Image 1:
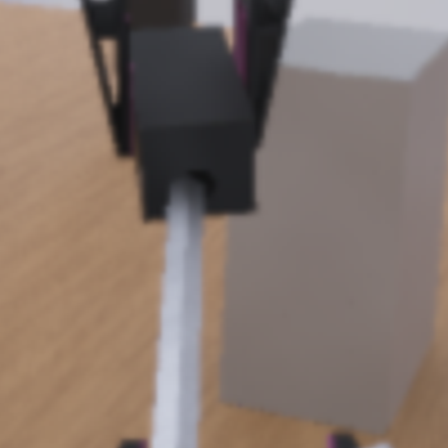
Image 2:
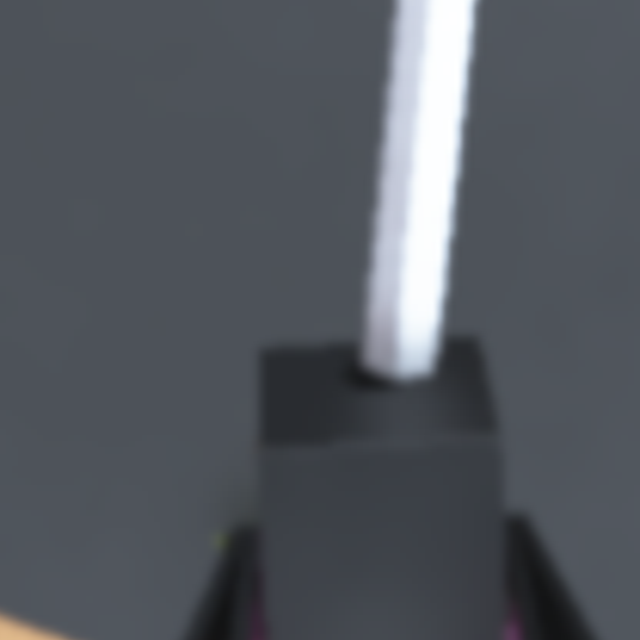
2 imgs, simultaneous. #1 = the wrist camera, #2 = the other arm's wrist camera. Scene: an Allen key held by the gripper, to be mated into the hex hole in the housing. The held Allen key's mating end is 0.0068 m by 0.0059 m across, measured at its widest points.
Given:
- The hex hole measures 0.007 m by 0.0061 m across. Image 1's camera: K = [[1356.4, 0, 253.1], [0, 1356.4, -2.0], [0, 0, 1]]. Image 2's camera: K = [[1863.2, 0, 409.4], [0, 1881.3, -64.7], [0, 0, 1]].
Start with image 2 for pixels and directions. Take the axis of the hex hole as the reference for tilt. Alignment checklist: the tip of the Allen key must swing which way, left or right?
right

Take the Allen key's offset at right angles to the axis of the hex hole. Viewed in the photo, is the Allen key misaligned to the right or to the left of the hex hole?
Right

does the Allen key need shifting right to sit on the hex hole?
no

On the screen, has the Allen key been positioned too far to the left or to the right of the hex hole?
It has been positioned too far to the right.

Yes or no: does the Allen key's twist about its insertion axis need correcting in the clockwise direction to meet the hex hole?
Yes
